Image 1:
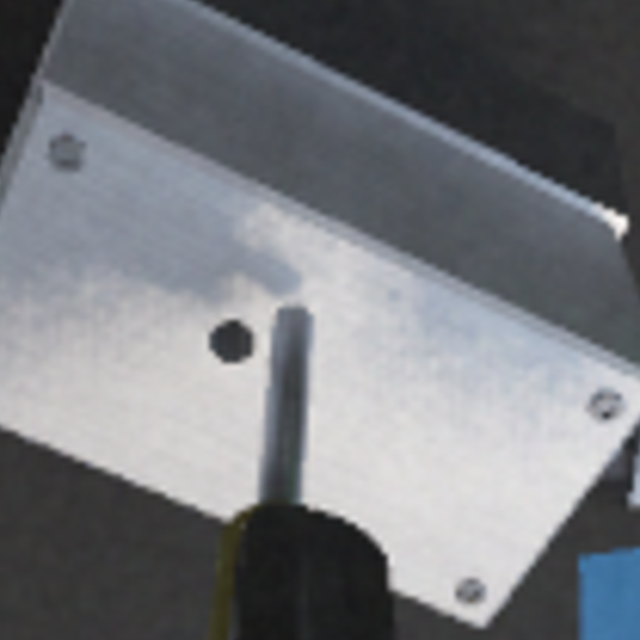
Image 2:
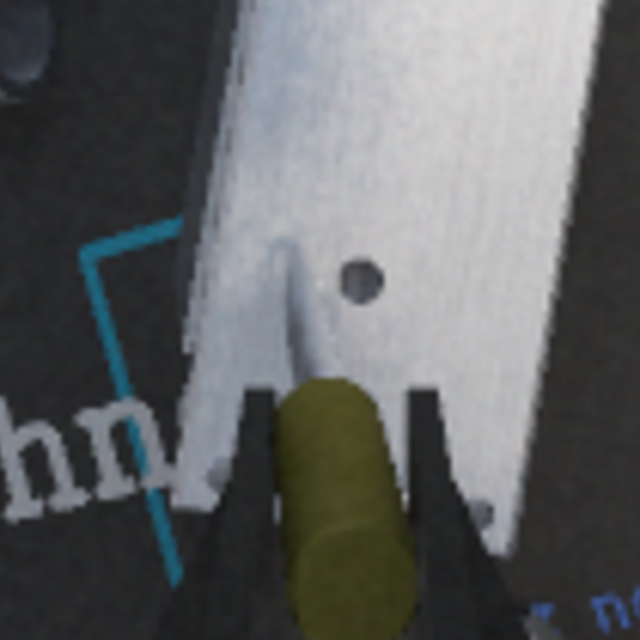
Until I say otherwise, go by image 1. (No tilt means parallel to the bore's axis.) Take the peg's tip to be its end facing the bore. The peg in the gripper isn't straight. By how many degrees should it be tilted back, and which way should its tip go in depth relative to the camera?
4°, tip away from the camera
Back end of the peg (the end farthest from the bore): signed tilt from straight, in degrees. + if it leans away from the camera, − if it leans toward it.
4°
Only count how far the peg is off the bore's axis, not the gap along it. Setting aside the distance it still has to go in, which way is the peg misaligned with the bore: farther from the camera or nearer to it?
Nearer
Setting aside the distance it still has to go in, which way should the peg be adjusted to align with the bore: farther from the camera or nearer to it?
Farther
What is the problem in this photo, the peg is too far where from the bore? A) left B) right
B
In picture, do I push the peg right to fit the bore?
No
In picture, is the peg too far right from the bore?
Yes
